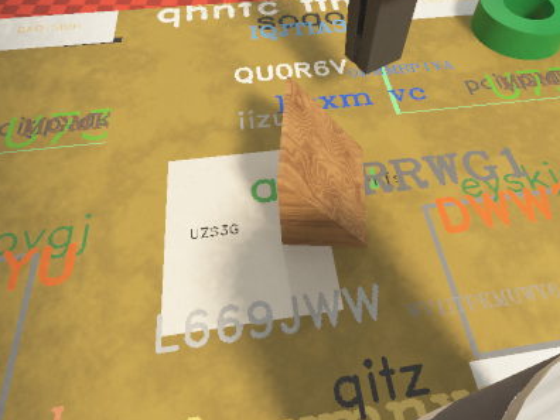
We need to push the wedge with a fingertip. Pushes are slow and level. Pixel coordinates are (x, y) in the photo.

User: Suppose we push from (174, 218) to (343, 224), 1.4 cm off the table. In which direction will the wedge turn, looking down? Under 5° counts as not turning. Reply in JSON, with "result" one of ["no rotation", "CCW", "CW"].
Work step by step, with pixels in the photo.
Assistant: In the photo, it goes mostly right.
The center of mass is at (314, 173). Projected to the push's height, it's at (314, 178).
The push's line passes below the center of mass.
Pushing right, below the center of mass, turns it counterclockwise.
Answer: {"result": "CCW"}
